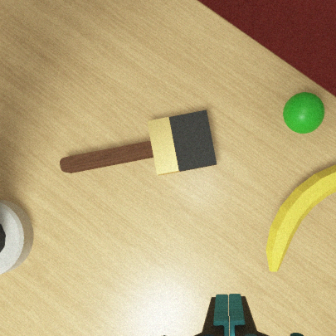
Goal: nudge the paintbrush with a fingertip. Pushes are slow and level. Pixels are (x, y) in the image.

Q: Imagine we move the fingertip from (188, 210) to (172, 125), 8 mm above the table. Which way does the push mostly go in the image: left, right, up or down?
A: up

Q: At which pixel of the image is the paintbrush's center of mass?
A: (156, 148)

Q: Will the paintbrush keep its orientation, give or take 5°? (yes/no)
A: no
